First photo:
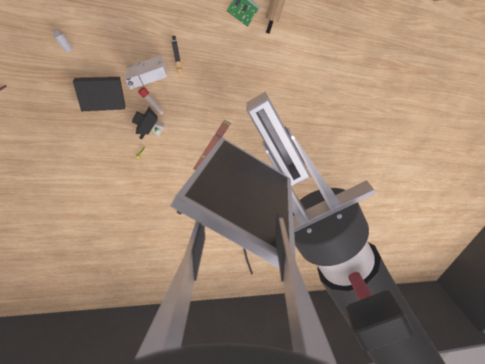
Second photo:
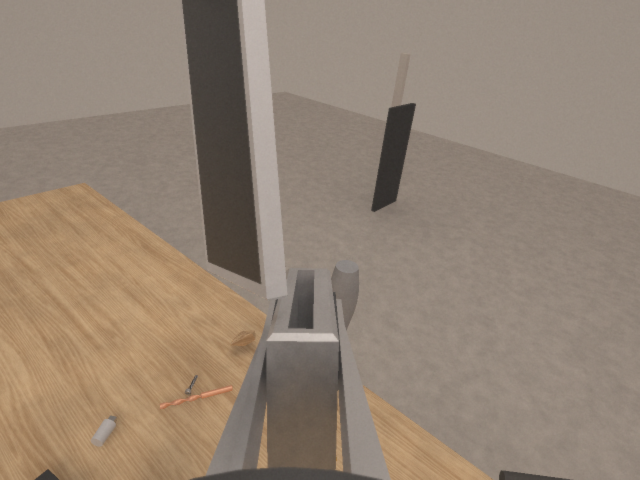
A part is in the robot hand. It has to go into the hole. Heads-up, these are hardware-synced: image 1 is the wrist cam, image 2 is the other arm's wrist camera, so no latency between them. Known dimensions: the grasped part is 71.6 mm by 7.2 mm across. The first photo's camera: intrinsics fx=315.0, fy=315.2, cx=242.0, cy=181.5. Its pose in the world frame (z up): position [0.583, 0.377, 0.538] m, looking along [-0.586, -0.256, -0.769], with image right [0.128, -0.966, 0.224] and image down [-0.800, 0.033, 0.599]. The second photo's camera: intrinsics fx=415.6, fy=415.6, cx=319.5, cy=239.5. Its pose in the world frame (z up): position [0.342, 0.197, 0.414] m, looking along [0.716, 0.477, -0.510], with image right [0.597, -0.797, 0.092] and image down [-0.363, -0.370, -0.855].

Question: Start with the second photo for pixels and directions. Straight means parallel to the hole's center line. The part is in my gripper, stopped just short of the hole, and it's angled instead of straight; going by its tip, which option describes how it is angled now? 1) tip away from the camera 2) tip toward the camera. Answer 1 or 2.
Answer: 2
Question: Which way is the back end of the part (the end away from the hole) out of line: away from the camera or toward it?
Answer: Away from the camera
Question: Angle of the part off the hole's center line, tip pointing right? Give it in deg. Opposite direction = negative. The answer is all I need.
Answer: 4
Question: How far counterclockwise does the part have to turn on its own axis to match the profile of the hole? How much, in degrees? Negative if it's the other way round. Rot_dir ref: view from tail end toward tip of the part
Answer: -30
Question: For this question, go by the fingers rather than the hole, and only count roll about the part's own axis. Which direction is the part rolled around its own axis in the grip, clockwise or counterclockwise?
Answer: clockwise
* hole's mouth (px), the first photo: (279, 145)
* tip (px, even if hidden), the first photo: (254, 160)
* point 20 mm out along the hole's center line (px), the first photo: (281, 152)
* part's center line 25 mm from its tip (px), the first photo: (252, 169)
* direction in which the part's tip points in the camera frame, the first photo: [0.12, -0.36, 0.92]
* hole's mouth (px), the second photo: (304, 292)
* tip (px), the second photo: (240, 282)
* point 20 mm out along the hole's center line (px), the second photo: (304, 243)
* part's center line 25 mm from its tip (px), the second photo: (234, 219)
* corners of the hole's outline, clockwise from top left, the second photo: (298, 269), (314, 270), (313, 328), (287, 328)
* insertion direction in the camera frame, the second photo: [-0.02, 0.98, 0.18]
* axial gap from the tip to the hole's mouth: 4 mm
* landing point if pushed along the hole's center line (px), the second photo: (240, 292)
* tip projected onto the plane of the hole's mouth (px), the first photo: (254, 159)
